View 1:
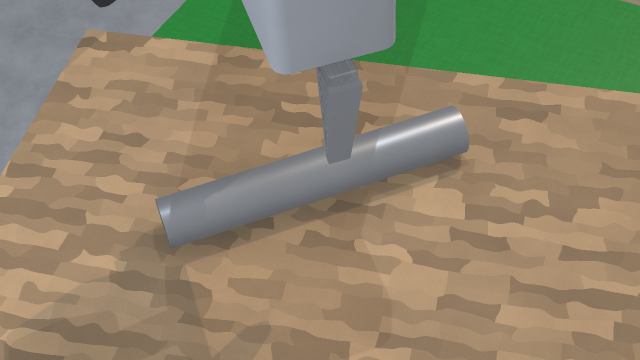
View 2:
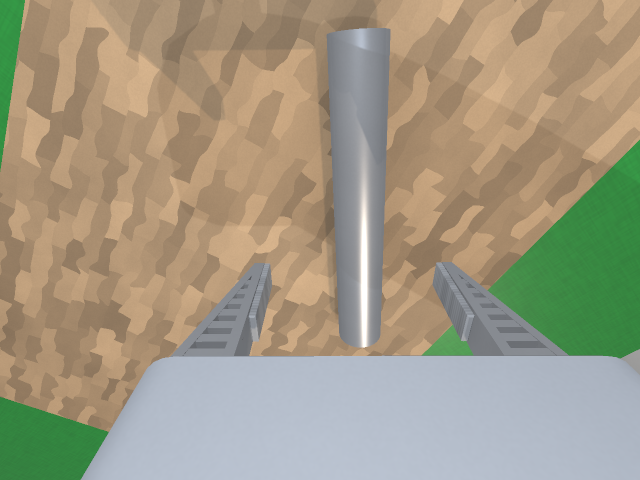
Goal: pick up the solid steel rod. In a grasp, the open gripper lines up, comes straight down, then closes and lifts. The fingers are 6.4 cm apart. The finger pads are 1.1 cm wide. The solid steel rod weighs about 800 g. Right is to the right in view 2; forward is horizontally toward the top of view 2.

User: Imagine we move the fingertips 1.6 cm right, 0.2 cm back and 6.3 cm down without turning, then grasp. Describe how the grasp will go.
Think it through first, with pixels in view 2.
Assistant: Open fingertips: [315, 216] and [427, 215]
Their height above the table: 1.0 cm
Way in: clear.
The fingers overlap it by 1.7 cm from their tips.
Width at the pads: 2.7 cm
Once gripped, the pads press on it head-on.
Weight: about 800 g
Center of mass: [359, 214], 0.3 cm horizontally from the middle of where it's gripped
The pads can hold that.
Answer: It's held firmly, and lifts cleanly.
